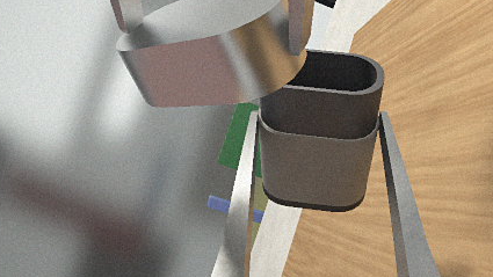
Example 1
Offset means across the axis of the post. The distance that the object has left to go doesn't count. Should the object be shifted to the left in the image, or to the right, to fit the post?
It should be shifted to the right.

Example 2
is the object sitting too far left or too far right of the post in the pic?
too far left

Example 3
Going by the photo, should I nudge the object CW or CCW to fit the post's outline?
Nudge it 10° CCW.

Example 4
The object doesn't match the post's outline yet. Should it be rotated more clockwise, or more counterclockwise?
It should be rotated more counterclockwise.

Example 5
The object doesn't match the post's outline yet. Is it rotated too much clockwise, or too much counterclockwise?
It's rotated too much clockwise.

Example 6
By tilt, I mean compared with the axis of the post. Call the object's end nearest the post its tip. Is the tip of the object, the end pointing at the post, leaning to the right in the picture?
Yes

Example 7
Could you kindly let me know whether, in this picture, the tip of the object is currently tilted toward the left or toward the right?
The tip is tilted toward the right.

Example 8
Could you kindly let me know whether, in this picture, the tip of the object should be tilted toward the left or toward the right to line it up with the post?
The tip should be tilted toward the left.

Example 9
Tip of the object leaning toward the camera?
Yes

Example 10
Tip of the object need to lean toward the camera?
No

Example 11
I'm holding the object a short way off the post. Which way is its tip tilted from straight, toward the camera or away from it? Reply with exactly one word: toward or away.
toward

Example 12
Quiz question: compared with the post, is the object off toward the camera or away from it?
Toward it

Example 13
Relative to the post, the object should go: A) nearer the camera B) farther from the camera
B

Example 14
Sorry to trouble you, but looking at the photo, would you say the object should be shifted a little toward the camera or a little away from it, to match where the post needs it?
away
